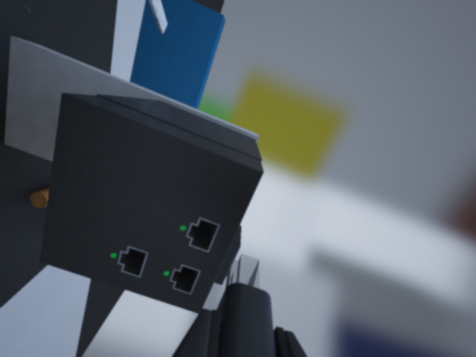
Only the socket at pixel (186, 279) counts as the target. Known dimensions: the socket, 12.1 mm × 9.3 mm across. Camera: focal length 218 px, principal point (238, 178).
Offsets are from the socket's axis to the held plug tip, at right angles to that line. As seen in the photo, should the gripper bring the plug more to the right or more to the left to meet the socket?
It should bring it more to the left.
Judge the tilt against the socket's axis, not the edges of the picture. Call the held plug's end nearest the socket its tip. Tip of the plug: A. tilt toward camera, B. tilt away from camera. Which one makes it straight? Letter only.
B
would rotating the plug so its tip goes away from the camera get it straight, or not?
yes
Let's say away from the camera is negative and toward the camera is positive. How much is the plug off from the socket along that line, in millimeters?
+16.2 mm
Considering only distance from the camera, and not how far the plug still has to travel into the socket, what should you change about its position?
Move it farther from the camera
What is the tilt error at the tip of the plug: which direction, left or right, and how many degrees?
Right, 2°
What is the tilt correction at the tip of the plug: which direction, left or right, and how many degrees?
Left, 2°
